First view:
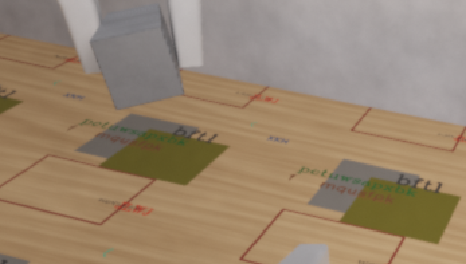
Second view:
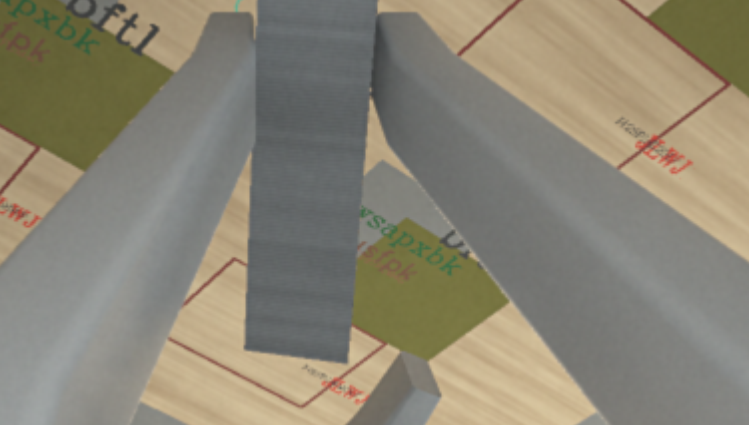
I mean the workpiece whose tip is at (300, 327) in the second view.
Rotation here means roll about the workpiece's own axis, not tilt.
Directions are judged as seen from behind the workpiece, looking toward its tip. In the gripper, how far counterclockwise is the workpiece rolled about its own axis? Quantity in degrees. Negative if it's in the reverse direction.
-9
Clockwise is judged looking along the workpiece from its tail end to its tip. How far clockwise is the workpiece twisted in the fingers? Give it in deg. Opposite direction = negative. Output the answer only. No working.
9
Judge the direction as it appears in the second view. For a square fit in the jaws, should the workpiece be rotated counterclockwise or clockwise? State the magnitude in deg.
Counterclockwise, 9 degrees
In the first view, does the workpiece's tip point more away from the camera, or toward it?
Toward
